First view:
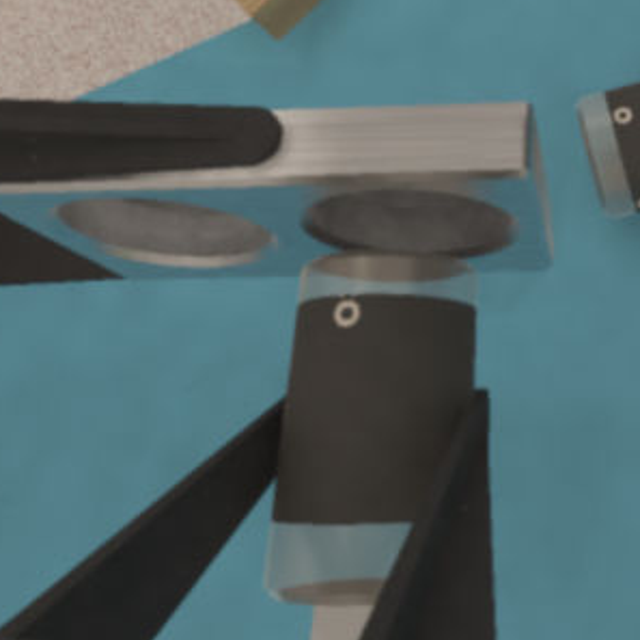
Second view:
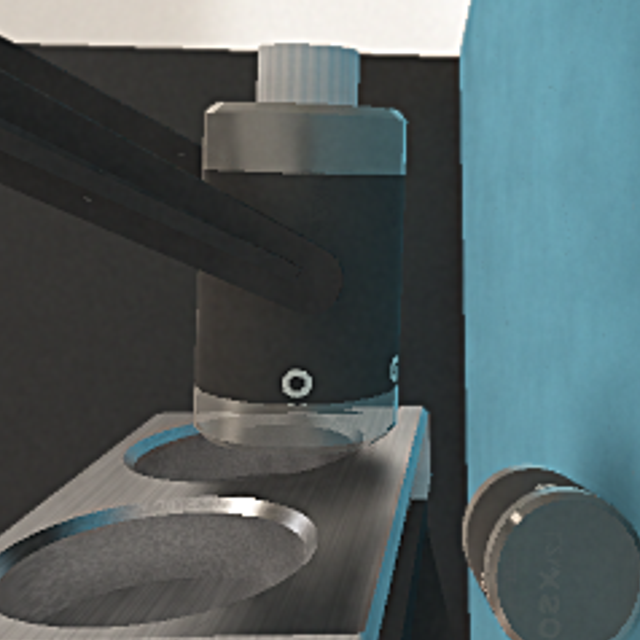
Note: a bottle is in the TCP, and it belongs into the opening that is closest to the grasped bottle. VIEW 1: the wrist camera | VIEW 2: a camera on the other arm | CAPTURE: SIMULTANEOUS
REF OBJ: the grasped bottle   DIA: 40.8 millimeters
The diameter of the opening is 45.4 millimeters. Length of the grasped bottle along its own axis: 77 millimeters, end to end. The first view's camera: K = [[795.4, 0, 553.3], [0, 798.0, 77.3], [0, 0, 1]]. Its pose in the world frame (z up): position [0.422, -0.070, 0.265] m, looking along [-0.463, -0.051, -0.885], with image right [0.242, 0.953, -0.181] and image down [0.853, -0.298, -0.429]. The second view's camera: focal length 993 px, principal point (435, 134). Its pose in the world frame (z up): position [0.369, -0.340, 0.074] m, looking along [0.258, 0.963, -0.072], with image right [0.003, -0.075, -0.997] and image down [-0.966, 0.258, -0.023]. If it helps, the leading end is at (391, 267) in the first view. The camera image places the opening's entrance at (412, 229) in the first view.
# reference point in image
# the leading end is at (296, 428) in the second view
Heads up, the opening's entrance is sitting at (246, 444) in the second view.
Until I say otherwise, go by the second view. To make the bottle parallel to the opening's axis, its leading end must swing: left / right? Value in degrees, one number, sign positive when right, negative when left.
+4

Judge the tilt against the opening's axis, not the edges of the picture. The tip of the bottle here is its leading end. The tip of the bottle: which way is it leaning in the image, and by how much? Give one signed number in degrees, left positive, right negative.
4°

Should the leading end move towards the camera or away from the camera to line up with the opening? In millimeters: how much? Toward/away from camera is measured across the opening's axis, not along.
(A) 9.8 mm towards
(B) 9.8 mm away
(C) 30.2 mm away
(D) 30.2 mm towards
B

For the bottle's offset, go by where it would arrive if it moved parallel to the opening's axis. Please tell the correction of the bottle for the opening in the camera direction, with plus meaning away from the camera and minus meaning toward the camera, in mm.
+9.8 mm
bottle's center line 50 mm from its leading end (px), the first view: (373, 506)
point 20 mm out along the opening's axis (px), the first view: (405, 319)
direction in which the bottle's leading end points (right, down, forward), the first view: [-0.01, -0.90, 0.43]
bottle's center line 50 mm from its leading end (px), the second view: (304, 181)
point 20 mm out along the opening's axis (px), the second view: (242, 348)
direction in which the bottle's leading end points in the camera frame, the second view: [-0.03, 1.00, -0.02]
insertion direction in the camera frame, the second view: [0.04, 1.00, -0.03]
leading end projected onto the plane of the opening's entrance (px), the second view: (297, 452)
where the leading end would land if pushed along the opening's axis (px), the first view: (393, 247)

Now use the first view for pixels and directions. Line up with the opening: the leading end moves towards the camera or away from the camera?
towards

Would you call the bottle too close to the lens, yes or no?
No
